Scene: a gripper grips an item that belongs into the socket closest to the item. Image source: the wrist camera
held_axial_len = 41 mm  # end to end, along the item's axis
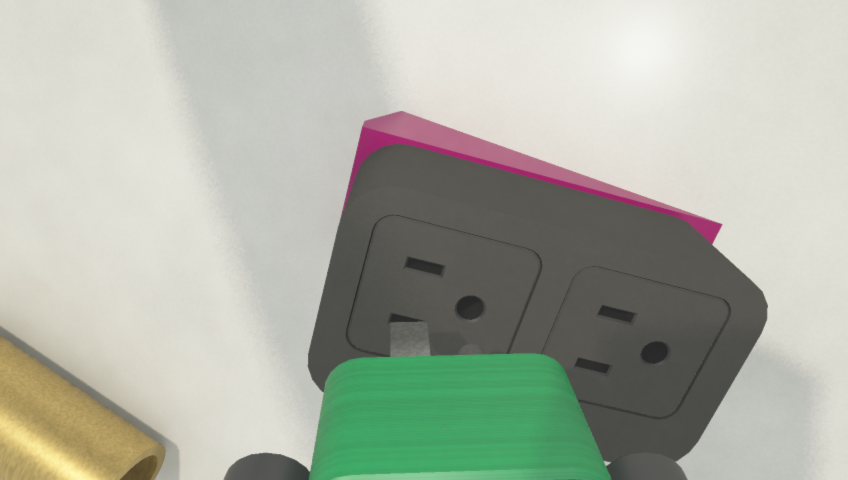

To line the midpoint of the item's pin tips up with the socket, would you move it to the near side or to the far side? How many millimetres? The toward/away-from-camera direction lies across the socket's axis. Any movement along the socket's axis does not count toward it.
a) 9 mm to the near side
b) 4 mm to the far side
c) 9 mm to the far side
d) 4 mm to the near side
d
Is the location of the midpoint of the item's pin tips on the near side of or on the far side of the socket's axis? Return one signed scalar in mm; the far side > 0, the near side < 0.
4
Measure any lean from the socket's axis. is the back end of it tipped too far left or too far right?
right
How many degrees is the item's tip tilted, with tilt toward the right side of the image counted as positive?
-3°
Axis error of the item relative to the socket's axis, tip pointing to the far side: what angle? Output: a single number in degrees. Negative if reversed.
-1
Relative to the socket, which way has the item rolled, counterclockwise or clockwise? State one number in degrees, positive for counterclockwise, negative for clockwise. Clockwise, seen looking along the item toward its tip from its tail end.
15
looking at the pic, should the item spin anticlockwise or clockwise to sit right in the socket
clockwise
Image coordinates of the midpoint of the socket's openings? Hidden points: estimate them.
(441, 302)
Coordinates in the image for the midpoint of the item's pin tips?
(438, 354)
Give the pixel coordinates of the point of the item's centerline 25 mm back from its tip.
(449, 457)
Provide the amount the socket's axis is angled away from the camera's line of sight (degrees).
29°
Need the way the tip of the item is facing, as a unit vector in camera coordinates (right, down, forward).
[-0.04, -0.40, 0.91]
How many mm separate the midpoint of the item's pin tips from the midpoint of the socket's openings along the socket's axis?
12 mm
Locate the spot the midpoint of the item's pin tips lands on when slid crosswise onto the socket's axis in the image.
(443, 336)
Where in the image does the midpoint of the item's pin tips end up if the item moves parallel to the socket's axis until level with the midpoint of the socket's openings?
(436, 318)
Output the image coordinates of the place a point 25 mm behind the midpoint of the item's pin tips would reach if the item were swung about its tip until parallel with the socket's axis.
(441, 456)
